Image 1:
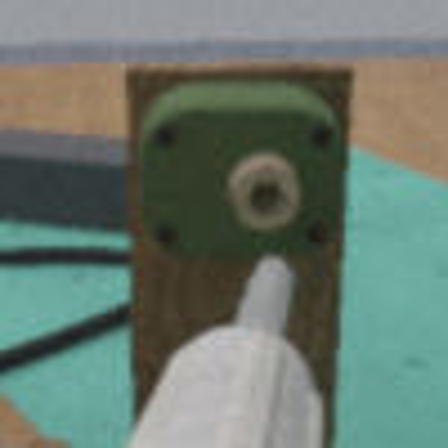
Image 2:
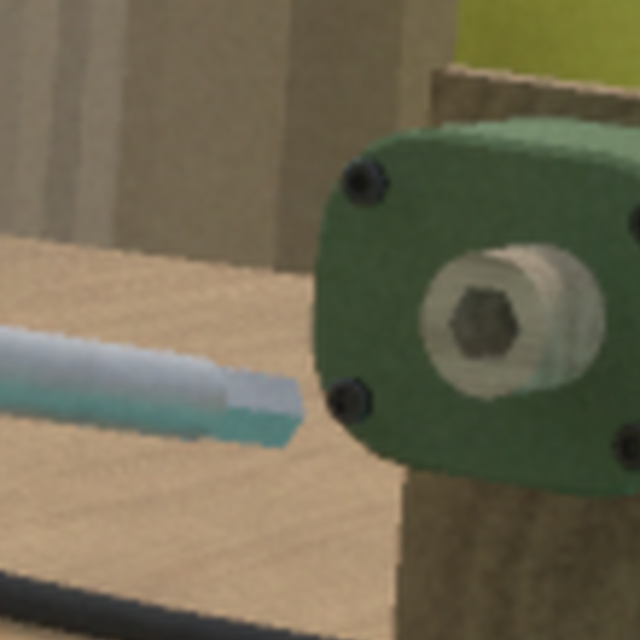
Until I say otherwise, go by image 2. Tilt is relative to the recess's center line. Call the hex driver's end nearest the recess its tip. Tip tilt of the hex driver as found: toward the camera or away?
As found, the tip is tilted 3° toward the camera.
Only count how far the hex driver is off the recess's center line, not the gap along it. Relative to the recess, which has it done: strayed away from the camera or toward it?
away
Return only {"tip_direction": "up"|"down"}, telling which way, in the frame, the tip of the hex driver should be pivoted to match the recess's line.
{"tip_direction": "up"}
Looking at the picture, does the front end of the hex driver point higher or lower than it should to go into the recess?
lower
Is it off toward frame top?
No
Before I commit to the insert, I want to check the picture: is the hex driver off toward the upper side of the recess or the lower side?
It's off toward the lower side in the picture.
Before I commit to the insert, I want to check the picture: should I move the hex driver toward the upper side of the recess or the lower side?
Move it toward the upper side in the picture.
